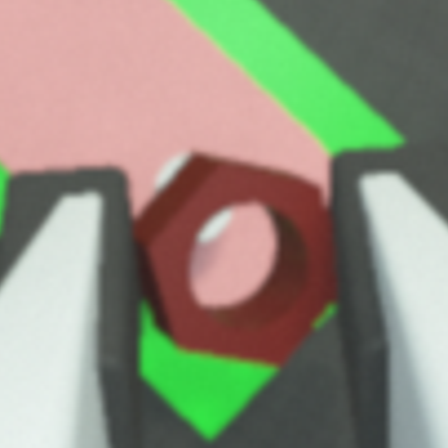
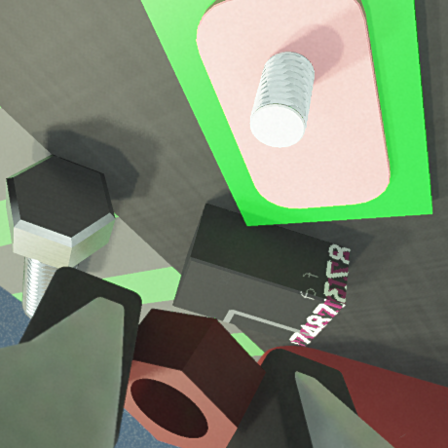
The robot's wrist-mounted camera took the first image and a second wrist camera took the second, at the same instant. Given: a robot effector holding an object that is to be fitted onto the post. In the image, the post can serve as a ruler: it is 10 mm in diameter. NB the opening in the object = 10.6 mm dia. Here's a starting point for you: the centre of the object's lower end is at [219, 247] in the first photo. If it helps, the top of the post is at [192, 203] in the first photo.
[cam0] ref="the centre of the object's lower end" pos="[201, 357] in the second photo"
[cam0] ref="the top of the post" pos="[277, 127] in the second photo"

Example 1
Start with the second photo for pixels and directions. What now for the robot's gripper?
Tilt the object's rear end 15.6 deg to the right and 9.9 deg away from the viewer, pivoting on its leading end. Move the object 3.4 mm to the right. Then push it straight on.
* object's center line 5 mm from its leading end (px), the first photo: [237, 258]
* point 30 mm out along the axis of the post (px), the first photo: [187, 237]
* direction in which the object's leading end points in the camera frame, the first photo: [-0.25, -0.06, 0.97]
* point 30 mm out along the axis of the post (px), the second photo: [247, 269]
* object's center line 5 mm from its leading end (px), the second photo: [182, 386]
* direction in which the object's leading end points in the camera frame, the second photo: [0.45, -0.61, 0.65]
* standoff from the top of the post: 44.7 mm
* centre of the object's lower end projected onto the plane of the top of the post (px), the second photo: [258, 123]
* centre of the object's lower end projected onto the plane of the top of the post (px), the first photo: [218, 193]
